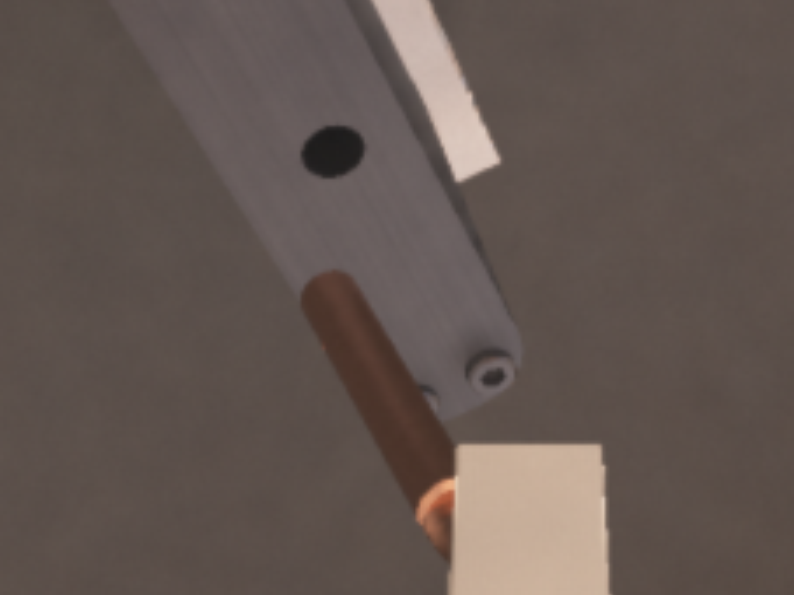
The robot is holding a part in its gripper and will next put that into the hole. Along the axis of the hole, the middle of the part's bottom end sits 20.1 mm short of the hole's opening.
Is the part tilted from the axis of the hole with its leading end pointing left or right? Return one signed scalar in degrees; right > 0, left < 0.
-7
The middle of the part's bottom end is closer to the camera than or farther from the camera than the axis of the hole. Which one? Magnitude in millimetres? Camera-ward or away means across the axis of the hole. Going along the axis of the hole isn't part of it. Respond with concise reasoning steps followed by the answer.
Leading end at [327, 293], hole at [333, 151]
Gap along the axis ≈ 20.1 mm
Pushed straight in, it lands at [290, 175]
Its miss has a component of 9.4 px farther from the camera
Scale that way ≈ 7.22 px/mm
Offset = 9.4 / 7.22 = 1.3 mm
=> 1.3 mm farther
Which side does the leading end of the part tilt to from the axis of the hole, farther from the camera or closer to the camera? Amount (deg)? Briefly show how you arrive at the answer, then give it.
If it were straight, the part would be seen about 42° from end-on
It's seen about 36° from end-on
Its rear end leans 42 - 36 = 6° closer to the camera, so its leading end points farther from the camera
=> 6° farther
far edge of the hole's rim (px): [341, 176]
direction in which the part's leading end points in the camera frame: [-0.37, -0.58, 0.73]
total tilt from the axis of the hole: 10°
